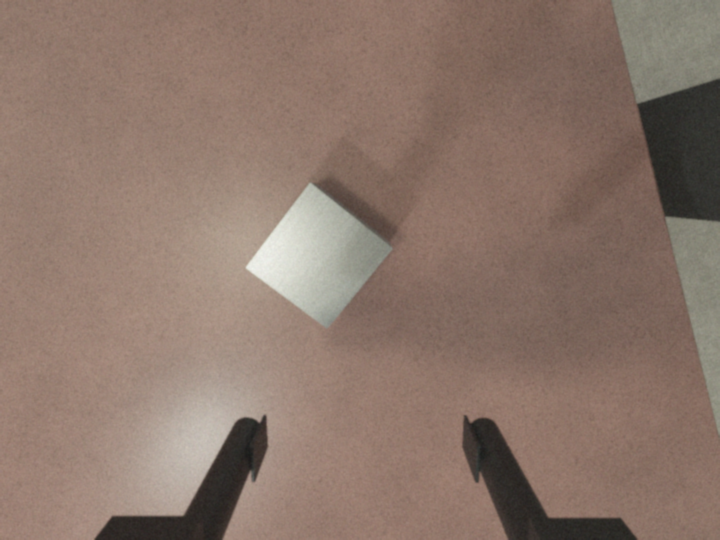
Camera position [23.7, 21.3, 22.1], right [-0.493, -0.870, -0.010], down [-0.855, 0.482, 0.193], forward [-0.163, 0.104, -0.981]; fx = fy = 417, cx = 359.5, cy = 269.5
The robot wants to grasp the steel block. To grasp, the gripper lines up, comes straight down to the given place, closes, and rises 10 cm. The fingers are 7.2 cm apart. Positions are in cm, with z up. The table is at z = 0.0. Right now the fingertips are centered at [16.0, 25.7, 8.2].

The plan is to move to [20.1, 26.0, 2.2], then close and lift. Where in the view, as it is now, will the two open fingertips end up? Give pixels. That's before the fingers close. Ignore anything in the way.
[245, 298] and [391, 298]

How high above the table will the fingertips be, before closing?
2.2 cm

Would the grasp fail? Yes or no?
Yes

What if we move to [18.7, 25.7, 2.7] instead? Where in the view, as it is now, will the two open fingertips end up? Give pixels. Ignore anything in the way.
[263, 322] and [411, 322]
